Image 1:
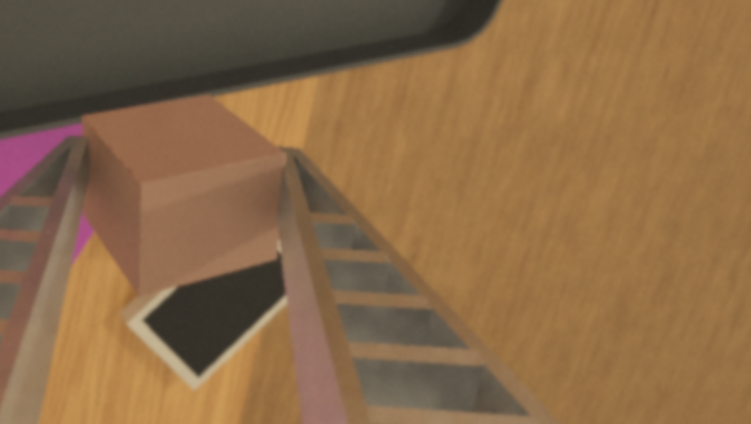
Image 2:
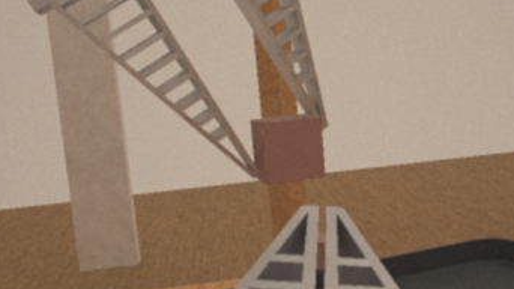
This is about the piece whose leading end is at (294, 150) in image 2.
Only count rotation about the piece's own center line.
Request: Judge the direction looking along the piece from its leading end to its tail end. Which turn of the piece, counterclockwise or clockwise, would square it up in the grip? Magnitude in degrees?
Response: counterclockwise, 28°

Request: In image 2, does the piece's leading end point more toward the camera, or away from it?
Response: toward

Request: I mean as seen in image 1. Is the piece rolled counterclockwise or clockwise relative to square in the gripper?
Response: counterclockwise

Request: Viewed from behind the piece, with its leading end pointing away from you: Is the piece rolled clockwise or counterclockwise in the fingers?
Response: counterclockwise
